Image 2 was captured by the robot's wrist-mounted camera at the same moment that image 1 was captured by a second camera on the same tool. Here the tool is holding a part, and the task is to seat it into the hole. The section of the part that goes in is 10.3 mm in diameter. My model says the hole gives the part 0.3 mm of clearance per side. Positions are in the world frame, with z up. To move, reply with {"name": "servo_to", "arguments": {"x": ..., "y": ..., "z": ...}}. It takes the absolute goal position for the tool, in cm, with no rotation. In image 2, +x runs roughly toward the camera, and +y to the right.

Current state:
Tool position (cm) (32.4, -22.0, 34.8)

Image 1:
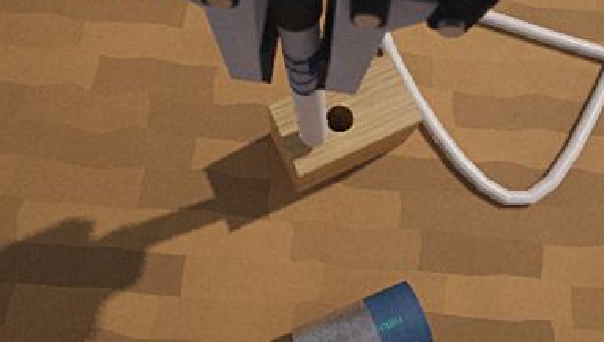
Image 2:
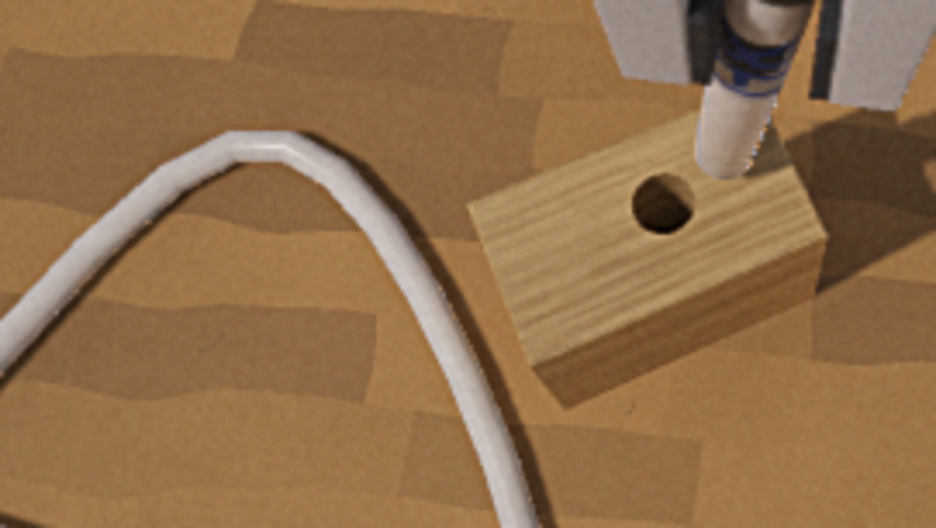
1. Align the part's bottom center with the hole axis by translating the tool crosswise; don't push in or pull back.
{"name": "servo_to", "arguments": {"x": 33.2, "y": -23.0, "z": 34.8}}
